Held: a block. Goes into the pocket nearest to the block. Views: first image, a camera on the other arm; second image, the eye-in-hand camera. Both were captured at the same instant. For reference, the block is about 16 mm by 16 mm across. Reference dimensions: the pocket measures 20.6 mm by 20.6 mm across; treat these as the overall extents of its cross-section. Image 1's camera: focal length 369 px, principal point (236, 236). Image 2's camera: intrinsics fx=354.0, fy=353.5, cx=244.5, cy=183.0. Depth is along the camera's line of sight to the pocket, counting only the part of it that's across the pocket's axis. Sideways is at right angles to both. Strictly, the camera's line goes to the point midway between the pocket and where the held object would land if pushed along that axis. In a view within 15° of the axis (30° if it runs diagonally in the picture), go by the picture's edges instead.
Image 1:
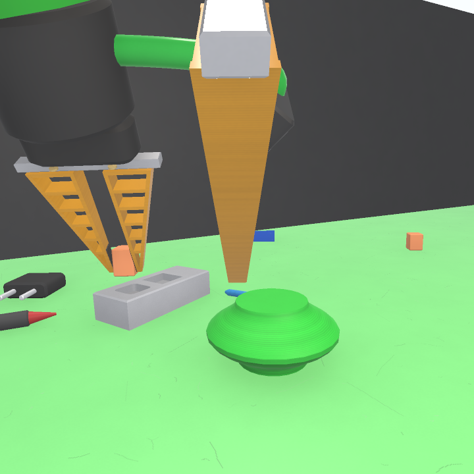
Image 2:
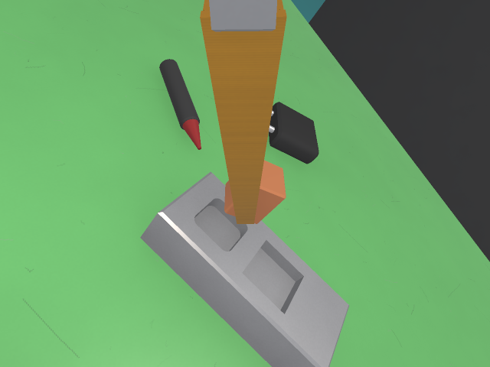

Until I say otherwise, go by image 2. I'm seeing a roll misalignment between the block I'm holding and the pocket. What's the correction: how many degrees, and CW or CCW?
33° CW
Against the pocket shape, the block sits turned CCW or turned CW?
CCW
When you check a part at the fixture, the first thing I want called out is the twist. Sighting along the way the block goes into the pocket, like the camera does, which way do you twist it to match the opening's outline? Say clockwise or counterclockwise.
clockwise
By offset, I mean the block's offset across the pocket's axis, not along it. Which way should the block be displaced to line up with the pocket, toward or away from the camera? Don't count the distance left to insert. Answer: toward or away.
toward
